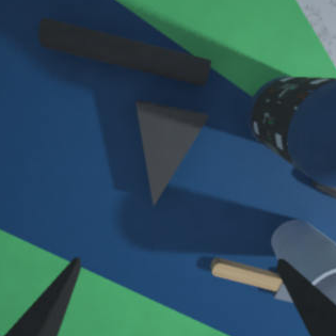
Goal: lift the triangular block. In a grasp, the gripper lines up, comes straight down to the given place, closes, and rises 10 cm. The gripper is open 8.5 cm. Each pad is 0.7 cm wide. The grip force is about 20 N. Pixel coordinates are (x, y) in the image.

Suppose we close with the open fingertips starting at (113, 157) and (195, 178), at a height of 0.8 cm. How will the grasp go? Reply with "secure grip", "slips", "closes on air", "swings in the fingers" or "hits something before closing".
secure grip
